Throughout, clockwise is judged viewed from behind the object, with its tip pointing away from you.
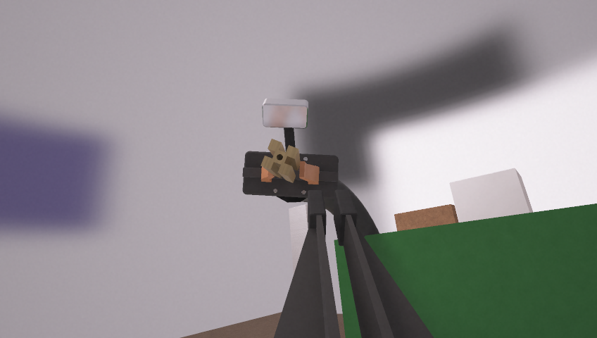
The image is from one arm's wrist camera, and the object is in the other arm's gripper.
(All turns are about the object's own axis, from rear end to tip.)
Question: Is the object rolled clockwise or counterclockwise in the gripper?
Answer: Counterclockwise
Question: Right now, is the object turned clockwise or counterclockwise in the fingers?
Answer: Counterclockwise
